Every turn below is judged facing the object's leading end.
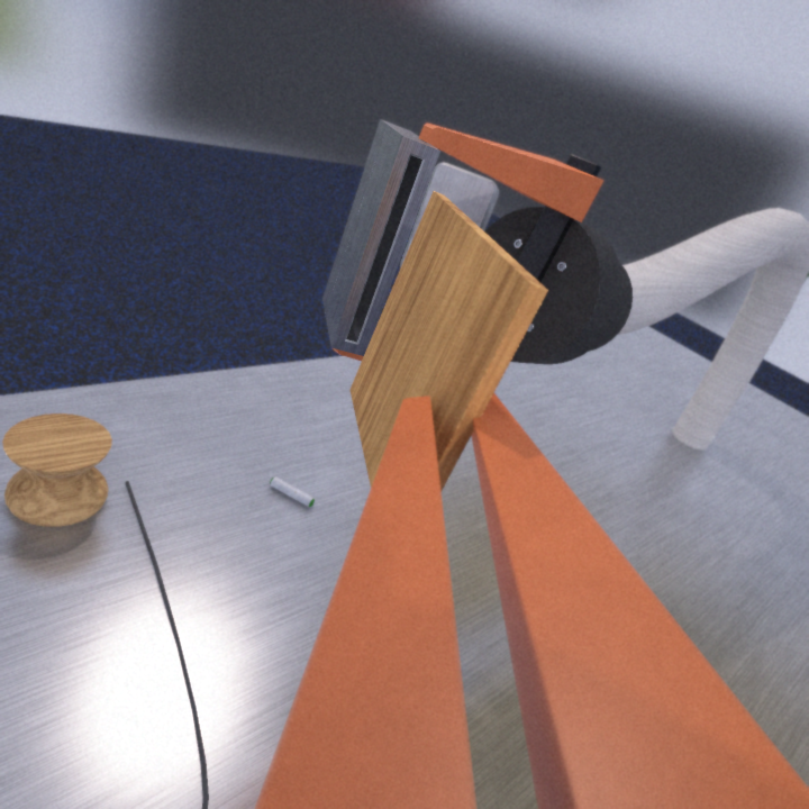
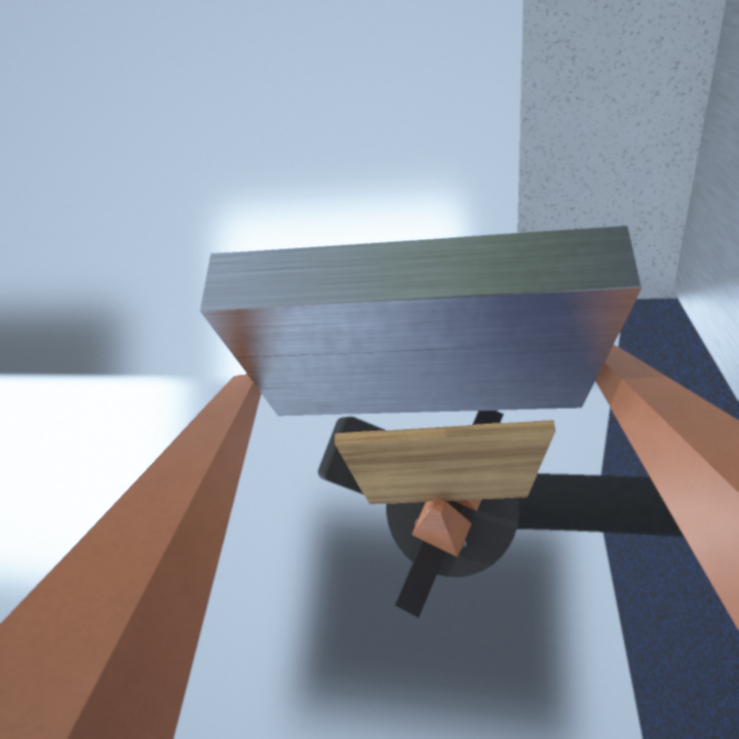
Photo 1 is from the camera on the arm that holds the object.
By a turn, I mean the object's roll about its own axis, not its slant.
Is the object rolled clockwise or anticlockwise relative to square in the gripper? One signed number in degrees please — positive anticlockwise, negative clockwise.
28
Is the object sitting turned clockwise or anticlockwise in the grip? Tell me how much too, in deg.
Anticlockwise, 28°
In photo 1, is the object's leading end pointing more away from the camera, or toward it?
Away
